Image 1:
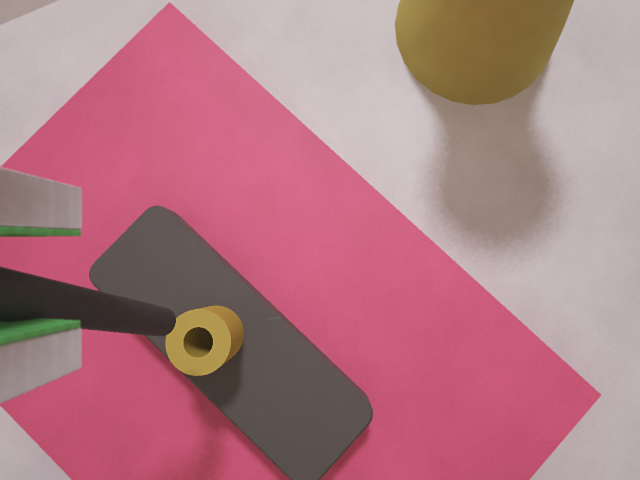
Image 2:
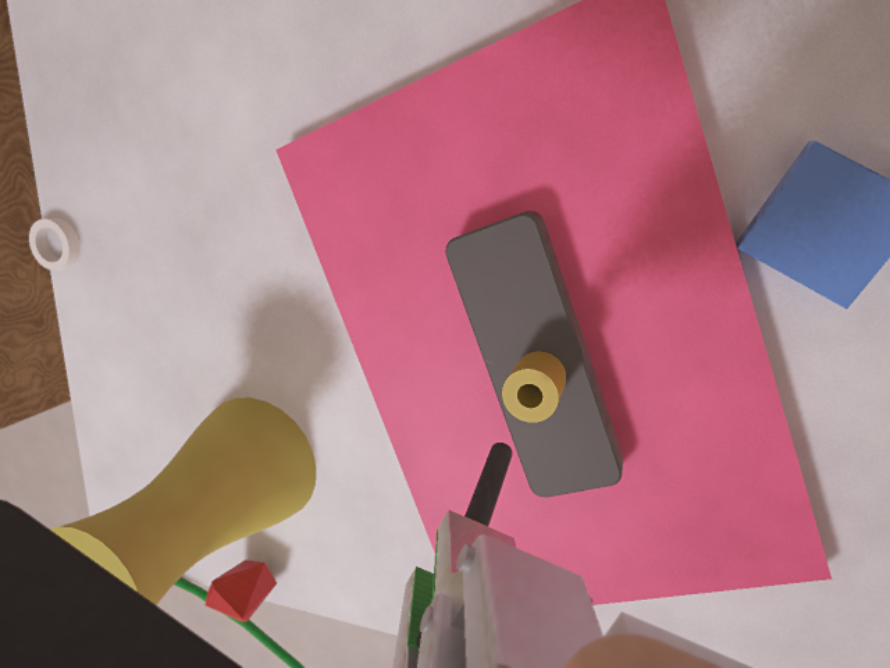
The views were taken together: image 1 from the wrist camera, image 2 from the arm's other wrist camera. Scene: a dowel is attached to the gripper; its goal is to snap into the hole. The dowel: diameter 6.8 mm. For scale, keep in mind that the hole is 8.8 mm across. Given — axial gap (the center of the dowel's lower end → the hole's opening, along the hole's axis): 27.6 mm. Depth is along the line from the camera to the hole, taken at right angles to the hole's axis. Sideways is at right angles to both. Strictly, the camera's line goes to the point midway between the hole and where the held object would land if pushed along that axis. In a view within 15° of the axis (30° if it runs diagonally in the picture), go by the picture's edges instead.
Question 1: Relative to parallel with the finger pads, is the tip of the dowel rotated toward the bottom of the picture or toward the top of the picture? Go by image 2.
up
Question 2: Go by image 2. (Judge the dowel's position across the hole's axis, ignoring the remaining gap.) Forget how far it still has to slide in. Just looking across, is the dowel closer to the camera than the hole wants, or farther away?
farther away
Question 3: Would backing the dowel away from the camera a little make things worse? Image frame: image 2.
Yes
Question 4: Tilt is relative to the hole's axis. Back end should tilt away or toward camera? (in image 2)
toward
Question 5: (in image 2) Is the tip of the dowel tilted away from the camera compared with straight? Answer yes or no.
no
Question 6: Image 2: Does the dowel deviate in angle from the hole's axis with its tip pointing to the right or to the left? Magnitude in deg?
5 deg left
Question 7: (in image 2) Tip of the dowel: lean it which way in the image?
Right
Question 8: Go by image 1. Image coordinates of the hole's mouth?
(198, 342)
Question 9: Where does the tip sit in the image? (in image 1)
(163, 321)
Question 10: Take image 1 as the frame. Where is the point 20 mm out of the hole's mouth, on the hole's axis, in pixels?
(175, 352)
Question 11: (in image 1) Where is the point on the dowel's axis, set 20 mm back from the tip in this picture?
(116, 313)
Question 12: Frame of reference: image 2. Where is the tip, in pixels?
(502, 450)
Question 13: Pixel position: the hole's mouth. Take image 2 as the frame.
(529, 396)
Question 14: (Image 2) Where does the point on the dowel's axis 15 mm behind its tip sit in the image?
(490, 481)
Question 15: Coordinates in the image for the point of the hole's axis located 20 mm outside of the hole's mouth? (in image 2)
(518, 418)
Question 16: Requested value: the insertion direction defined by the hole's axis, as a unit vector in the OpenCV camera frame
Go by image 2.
[0.30, -0.26, 0.92]
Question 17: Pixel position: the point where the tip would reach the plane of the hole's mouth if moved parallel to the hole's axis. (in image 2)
(520, 415)
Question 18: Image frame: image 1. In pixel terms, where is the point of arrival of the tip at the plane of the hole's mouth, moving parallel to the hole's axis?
(197, 313)
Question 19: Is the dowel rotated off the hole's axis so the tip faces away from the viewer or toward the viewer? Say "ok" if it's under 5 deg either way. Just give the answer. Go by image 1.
ok
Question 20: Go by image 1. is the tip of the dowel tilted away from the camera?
no
